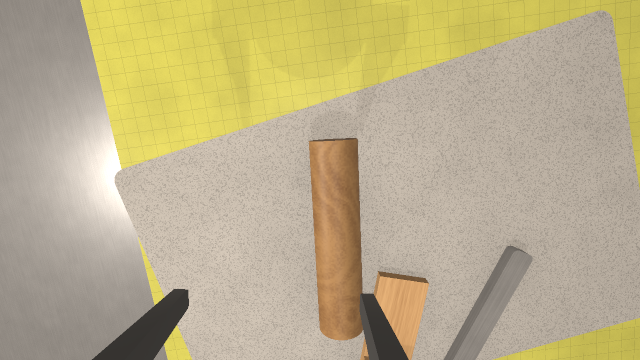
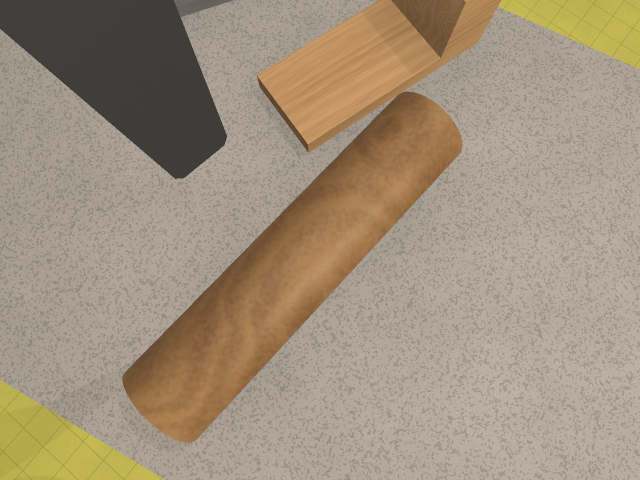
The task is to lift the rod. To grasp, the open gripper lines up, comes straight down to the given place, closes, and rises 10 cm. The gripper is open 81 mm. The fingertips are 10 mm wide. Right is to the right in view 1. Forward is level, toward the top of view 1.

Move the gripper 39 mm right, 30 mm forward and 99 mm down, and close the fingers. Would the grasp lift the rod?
No

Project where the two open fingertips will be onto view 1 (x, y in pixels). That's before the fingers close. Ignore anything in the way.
(290, 192) and (395, 195)

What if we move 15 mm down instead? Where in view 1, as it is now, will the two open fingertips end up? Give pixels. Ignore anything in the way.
(200, 281) and (356, 285)

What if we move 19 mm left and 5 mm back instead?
(149, 307) and (320, 311)

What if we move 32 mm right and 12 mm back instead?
(257, 320) and (425, 324)
